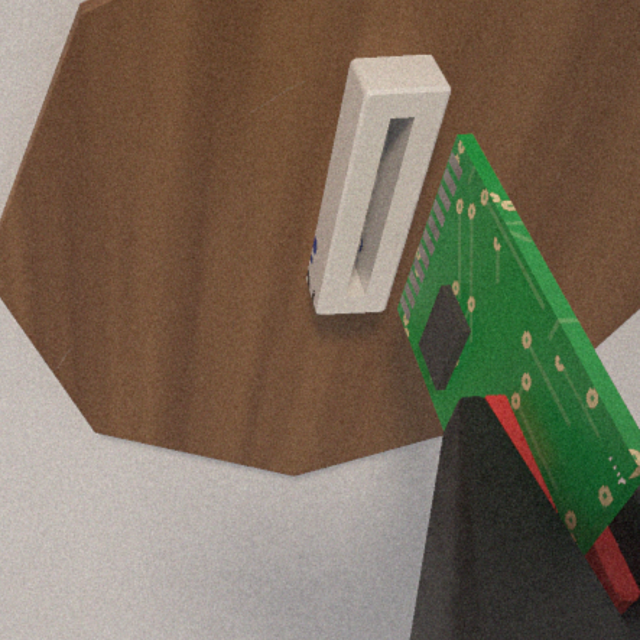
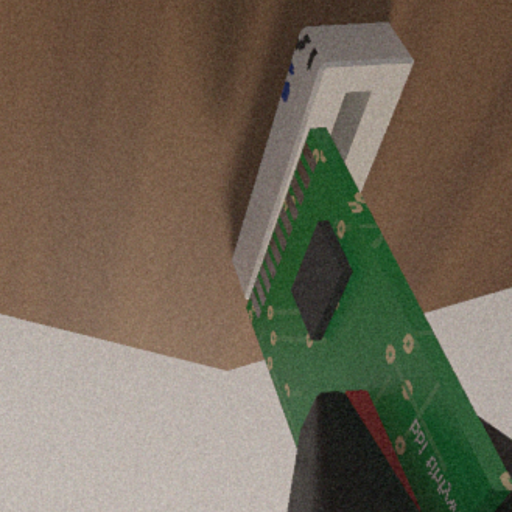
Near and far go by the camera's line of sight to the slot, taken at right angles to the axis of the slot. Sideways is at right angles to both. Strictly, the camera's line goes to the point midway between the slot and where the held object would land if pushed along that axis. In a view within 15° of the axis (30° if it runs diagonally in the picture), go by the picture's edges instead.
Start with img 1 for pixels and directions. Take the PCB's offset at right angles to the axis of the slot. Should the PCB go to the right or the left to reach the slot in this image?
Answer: The left
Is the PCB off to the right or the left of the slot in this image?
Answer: The right
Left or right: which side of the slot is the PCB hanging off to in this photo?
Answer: right
